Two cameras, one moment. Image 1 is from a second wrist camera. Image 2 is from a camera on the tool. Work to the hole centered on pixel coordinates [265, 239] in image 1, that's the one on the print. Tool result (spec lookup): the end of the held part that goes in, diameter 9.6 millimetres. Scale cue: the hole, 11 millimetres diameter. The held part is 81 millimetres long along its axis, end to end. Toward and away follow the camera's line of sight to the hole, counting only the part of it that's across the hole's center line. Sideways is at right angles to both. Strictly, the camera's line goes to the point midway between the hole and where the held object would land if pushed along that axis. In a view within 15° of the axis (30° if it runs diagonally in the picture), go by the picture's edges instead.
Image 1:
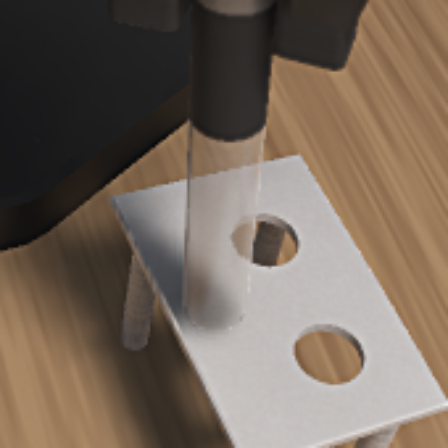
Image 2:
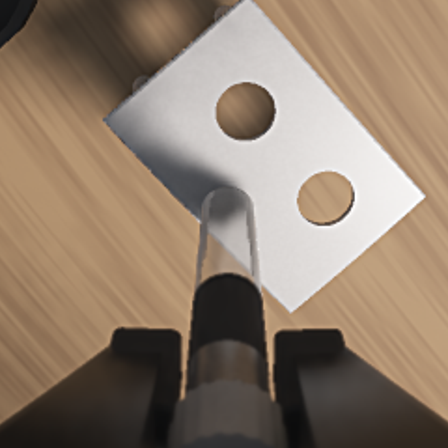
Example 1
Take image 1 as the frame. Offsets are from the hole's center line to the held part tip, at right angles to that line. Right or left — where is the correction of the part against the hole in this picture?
Right

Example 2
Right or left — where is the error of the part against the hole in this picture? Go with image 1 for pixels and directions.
Left

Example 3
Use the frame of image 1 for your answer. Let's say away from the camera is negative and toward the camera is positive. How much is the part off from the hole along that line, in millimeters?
+17.6 mm

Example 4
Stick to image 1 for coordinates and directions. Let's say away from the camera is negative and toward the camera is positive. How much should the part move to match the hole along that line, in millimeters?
-17.6 mm

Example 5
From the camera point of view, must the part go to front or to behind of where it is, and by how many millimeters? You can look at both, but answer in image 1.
To behind, 17.6 mm

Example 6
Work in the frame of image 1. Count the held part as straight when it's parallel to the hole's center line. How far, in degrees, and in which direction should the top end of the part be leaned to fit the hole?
6° to the right
